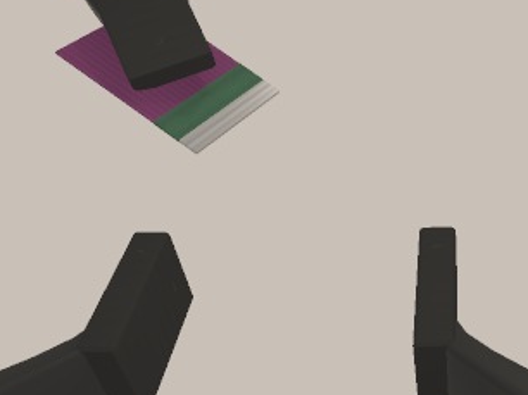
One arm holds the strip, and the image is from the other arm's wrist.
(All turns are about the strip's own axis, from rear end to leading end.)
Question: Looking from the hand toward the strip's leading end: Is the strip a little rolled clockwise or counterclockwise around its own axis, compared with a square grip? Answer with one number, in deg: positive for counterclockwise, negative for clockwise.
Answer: 18.1

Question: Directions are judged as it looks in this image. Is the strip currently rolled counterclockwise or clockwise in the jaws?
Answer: Clockwise
